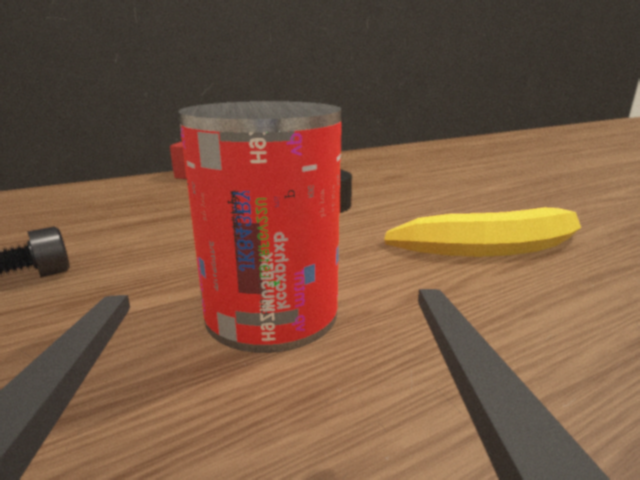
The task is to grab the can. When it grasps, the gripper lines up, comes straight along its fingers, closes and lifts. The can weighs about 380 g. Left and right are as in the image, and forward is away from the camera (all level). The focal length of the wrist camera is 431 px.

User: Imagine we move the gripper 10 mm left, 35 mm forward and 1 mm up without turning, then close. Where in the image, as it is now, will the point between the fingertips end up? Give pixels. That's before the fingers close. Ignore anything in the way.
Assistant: (258, 253)

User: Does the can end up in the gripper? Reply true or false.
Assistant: false

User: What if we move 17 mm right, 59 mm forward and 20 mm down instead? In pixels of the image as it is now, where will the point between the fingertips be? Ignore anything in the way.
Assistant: (322, 270)

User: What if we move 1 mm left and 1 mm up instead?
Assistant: (271, 296)

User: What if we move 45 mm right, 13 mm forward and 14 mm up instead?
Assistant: (402, 245)
